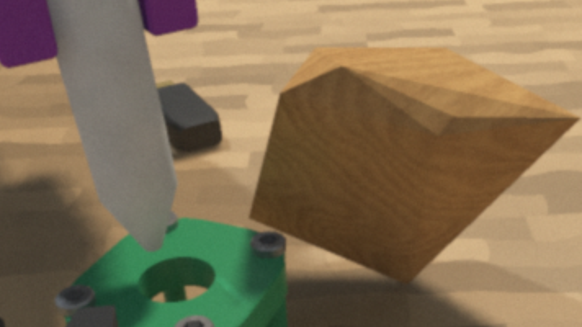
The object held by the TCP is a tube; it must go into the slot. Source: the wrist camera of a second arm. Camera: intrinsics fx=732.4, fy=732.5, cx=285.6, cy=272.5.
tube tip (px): [153, 246]
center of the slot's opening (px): [176, 278]
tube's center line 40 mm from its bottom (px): [95, 27]
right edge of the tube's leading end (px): [162, 244]
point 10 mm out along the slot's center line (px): [168, 232]
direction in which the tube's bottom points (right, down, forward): [0.10, 0.78, 0.61]
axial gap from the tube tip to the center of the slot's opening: 6.4 mm
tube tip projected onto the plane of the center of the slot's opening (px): [159, 275]
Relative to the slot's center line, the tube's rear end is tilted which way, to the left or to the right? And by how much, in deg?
left, 2.7 degrees
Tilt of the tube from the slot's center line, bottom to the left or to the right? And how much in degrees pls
right, 2.7 degrees
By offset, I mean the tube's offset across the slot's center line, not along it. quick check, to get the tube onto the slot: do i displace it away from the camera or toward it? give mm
toward the camera, 2.2 mm
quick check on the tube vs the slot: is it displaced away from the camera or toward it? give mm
away from the camera, 2.2 mm
